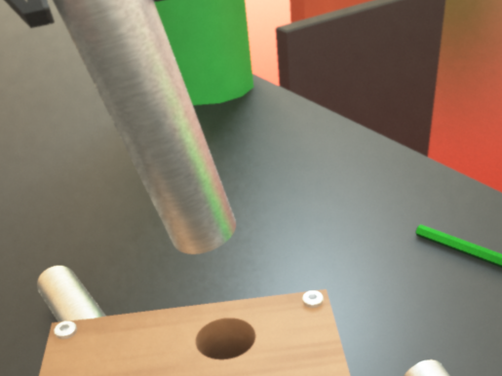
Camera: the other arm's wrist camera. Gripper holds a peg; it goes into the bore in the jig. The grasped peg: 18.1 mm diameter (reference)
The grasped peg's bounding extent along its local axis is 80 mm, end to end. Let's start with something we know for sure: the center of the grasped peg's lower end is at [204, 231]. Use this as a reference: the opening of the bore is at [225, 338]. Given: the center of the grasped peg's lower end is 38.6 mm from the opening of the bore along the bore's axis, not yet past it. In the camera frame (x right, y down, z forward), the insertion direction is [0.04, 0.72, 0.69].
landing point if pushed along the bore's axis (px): [222, 333]
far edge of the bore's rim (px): [222, 318]
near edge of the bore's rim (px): [229, 359]
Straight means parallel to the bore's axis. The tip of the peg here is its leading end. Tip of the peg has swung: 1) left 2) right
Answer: 2
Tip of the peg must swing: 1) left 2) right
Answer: 1
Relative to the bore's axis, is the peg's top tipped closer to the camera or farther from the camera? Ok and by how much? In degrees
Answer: closer, 4°
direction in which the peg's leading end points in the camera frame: [0.20, 0.63, 0.75]
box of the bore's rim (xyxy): [195, 317, 255, 359]
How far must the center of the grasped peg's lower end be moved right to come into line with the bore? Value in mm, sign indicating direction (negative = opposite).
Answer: 0.6
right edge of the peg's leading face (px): [235, 221]
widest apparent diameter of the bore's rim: 61 px
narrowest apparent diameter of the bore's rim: 41 px
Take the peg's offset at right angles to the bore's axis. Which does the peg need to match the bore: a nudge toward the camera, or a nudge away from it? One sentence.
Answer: It needs a nudge toward the camera.
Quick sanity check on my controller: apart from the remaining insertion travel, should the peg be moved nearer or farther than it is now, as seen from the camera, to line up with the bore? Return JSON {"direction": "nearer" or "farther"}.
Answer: {"direction": "nearer"}
